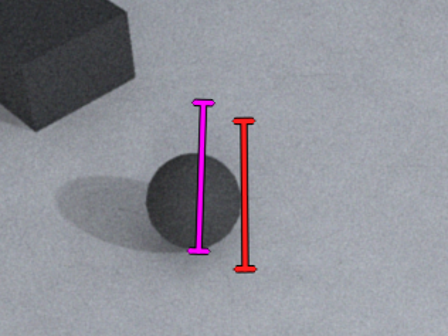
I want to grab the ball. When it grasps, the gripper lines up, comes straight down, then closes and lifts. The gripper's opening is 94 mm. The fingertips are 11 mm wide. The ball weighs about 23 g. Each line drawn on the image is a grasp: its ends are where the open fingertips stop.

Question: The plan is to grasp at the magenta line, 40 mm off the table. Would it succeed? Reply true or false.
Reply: false
